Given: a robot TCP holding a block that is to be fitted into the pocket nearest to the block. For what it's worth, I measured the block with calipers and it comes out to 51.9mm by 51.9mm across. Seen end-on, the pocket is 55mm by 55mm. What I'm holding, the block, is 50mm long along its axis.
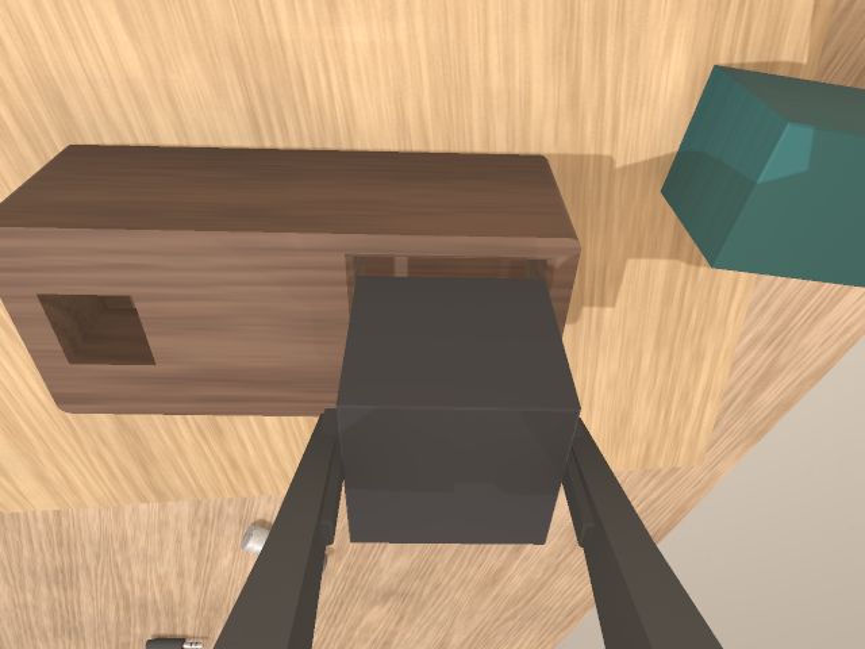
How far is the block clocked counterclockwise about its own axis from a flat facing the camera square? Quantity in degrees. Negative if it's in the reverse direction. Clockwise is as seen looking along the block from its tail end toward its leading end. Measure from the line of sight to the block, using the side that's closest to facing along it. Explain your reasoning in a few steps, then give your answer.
Across its leading end, its midline runs from (361, 346) to (532, 349)
Square to the camera, that would run from (361, 351) to (533, 344)
So it's rolled about 4° clockwise
Final answer: -4
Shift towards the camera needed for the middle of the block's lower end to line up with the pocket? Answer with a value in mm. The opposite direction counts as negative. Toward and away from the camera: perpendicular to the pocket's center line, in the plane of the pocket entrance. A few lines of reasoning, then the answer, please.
Leading end at (447, 347), pocket at (446, 337)
Gap along the axis ≈ 4.7 mm
Pushed straight in, it lands at (446, 337)
Its miss has a component of 0.6 px farther from the camera
Scale that way ≈ 2.48 px/mm
Offset = 0.6 / 2.48 = 0.2 mm
Final answer: 0.2
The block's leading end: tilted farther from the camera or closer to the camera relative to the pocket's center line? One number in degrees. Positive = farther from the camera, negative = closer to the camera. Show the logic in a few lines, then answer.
Leading end at (447, 347)
30 mm back along its center line: (450, 422)
If it were straight, that would be at (450, 422)
The difference has a component of 0.3 px closer to the camera
At about 2.57 px/mm, that's 0.3 / 2.57 = 0.1 mm
Its tail end leans asin(0.1 / 30) = 0° that way
Final answer: 0
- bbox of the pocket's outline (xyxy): [352, 259, 548, 400]
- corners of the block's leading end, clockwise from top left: (356, 274), (545, 278), (522, 408), (364, 406)
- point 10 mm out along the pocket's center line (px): (447, 358)
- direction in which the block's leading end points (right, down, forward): [-0.01, -0.62, 0.78]
